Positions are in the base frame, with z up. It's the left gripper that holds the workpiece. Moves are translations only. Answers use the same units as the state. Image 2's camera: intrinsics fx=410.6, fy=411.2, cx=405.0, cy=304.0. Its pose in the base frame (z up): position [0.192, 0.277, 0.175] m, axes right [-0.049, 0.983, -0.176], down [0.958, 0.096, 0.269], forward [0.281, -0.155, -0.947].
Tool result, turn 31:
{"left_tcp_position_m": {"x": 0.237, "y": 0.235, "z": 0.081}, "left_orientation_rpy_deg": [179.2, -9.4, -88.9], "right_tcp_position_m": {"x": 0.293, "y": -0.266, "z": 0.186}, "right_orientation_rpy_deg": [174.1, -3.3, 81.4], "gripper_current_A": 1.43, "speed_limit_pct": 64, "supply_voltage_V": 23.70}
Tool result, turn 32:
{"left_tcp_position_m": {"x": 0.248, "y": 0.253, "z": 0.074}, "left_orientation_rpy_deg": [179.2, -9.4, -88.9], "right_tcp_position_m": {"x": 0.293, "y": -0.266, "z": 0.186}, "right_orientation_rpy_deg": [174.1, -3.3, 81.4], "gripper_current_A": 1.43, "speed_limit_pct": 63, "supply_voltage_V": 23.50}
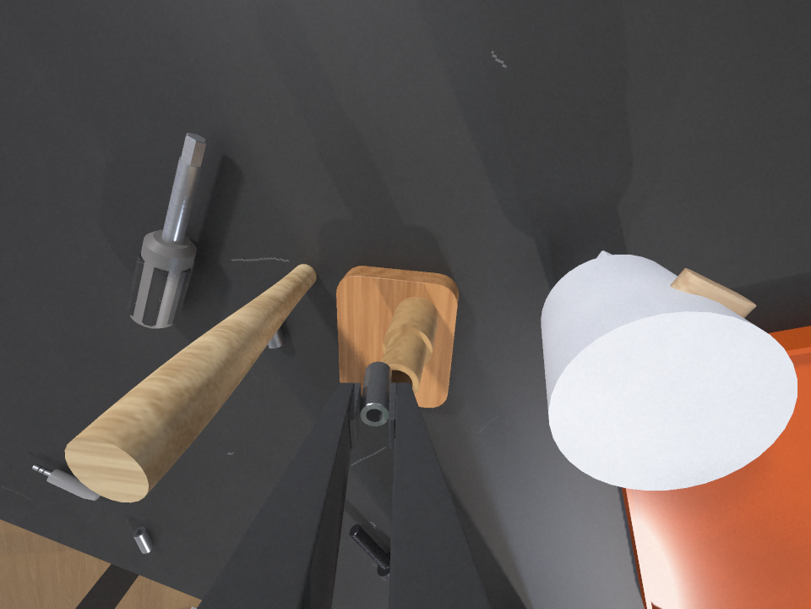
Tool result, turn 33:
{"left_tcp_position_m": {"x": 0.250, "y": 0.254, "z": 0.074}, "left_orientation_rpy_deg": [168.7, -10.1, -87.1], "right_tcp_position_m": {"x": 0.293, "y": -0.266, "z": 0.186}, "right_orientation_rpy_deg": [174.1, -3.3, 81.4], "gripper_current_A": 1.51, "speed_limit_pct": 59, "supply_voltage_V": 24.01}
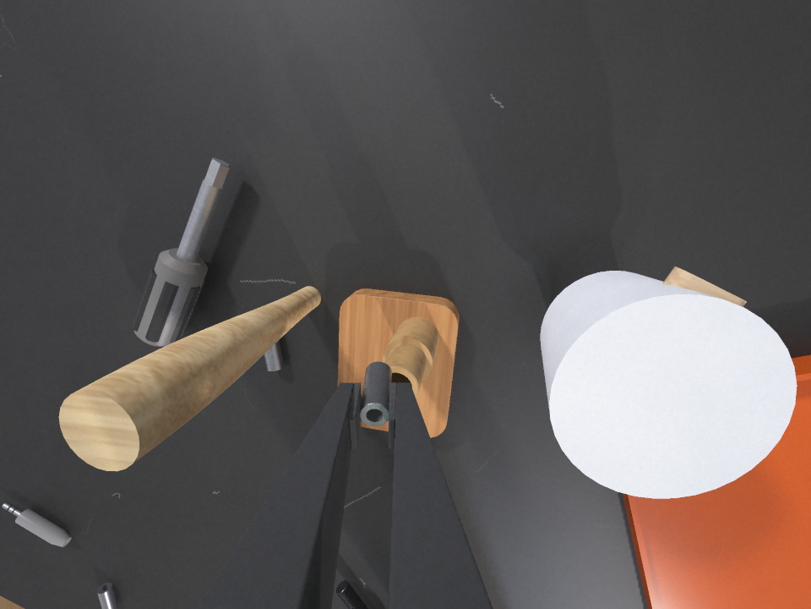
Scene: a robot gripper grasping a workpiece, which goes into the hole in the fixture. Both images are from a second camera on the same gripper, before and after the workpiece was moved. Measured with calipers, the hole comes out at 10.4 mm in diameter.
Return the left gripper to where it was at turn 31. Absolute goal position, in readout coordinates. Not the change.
{"x": 0.237, "y": 0.235, "z": 0.081}
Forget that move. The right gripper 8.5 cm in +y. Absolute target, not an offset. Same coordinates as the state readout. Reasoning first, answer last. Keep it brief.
Now at {"x": 0.293, "y": -0.266, "z": 0.186}
Move by {"x": 0.000, "y": 0.085, "z": 0.000}
x: 0.293 + 0.000 = 0.293
y: -0.266 + 0.085 = -0.181
z: 0.186 + 0.000 = 0.186
Final answer: {"x": 0.293, "y": -0.181, "z": 0.186}
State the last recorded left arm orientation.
[168.7, -10.1, -87.1]
